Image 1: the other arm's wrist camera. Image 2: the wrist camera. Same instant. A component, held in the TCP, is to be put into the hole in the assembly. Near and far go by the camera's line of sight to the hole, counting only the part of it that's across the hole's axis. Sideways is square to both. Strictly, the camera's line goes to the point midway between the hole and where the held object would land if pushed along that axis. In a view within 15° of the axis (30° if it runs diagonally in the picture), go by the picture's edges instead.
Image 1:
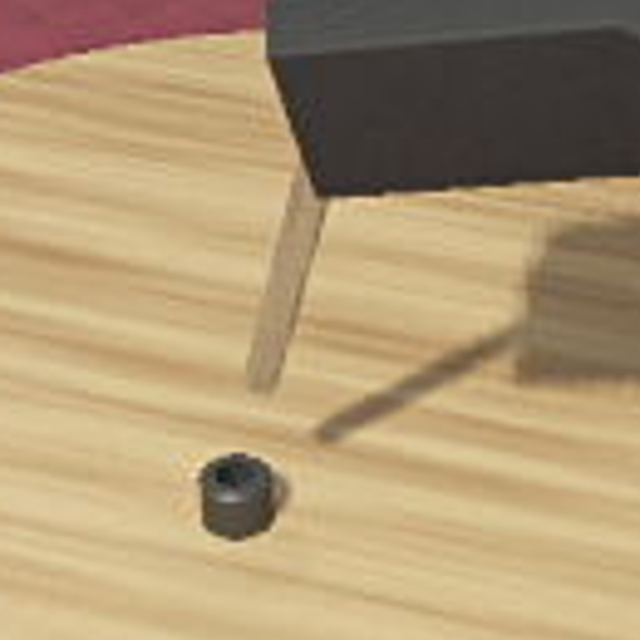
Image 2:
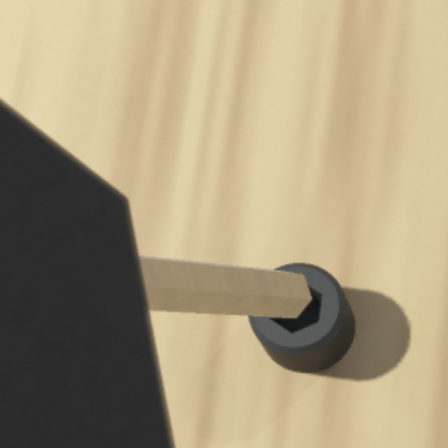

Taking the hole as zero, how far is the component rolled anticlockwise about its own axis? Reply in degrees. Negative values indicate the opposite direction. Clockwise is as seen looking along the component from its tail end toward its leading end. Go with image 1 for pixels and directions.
22
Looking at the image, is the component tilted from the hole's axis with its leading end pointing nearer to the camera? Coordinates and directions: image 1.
No
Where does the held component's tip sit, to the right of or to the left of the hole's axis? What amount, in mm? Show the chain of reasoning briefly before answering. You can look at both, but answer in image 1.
Leading end at (260, 383), hole at (235, 474)
Gap along the axis ≈ 9.0 mm
Pushed straight in, it lands at (265, 468)
Its miss has a component of 30.1 px to the right
Scale that way ≈ 11.87 px/mm
Offset = 30.1 / 11.87 = 2.5 mm
=> Right, 2.5 mm
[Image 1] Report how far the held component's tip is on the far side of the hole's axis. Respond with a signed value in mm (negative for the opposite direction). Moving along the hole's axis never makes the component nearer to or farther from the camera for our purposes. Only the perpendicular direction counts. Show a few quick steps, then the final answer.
Image 1: leading end at (260, 383), hole at (235, 474)
Image 2: leading end at (289, 294), hole at (295, 306)
Let g be the gap along the axis, d the offset away from image 1's camera, and s the offset to the right in image 1
s ≈ 2.5 mm
In image 1 it looks 7.3 mm out along the axis: 0.78 g + 0.63 d - 0.01 s = 7.3
In image 2 it looks 0.0 mm across the axis (right is positive): 0.99 d - 0.15 s = 0.0
Solving: g = 9.1 mm, d = 0.4 mm
=> 0.4
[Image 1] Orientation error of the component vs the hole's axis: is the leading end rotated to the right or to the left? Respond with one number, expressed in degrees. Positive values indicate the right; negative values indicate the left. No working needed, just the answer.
-11
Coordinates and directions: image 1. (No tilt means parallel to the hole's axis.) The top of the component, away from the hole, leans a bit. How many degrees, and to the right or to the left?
11° to the right
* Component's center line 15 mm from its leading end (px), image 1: (290, 269)
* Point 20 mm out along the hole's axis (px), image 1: (221, 275)
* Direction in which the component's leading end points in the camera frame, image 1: [-0.15, 0.51, 0.85]
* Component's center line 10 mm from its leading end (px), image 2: (215, 288)
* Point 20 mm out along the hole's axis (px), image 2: (232, 191)
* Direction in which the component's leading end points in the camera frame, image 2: [0.60, 0.05, 0.80]
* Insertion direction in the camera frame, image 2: [0.38, 0.34, 0.86]
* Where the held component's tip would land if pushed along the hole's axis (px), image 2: (314, 339)
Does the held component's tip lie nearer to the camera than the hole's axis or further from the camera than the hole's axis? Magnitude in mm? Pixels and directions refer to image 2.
Nearer, 2.6 mm
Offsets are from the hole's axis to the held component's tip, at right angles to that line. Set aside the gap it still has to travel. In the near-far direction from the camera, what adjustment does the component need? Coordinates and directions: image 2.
Move it farther from the camera.
